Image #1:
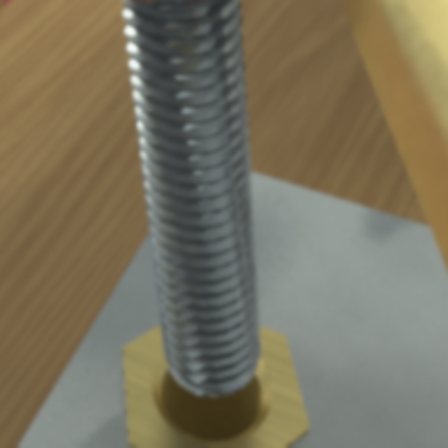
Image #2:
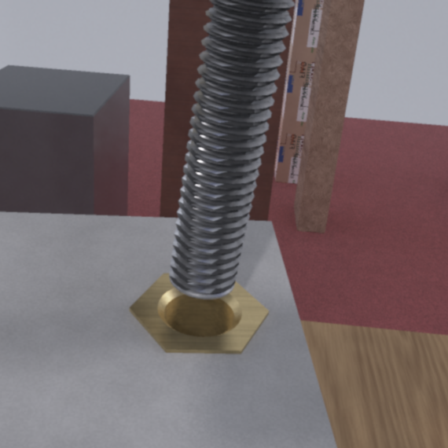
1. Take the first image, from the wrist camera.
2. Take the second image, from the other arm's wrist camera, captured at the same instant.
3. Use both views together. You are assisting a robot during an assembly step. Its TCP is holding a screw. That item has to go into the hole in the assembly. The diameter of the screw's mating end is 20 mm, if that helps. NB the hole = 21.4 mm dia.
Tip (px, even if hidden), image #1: [212, 354]
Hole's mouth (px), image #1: [211, 385]
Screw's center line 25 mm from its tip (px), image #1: [204, 264]
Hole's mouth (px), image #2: [199, 309]
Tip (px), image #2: [201, 281]
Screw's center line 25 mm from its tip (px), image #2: [215, 205]
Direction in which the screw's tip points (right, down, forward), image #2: [-0.13, 0.82, 0.55]
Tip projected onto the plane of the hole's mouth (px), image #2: [198, 308]
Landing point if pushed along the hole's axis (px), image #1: [212, 387]
